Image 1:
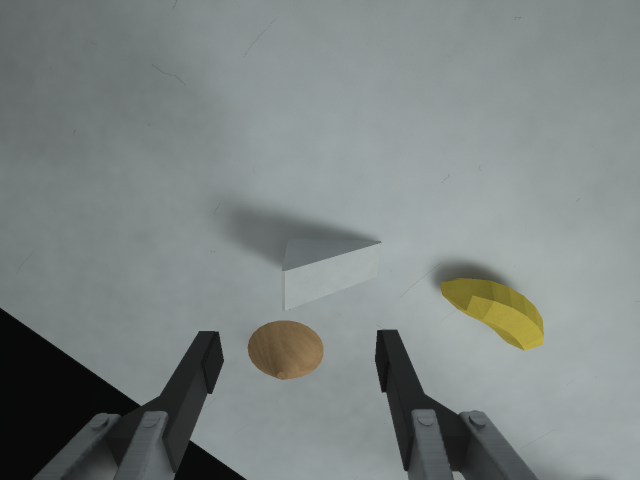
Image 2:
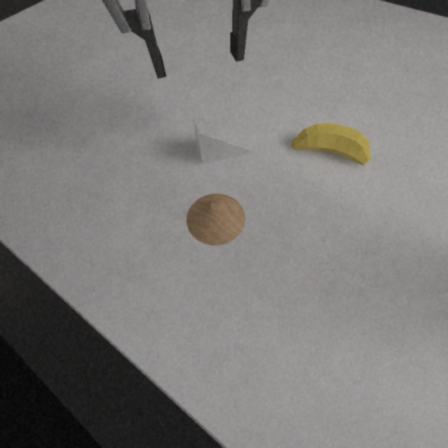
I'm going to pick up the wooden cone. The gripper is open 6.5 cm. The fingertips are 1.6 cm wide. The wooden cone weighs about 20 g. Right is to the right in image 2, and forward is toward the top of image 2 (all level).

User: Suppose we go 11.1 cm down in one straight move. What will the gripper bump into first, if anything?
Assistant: The plastic wedge
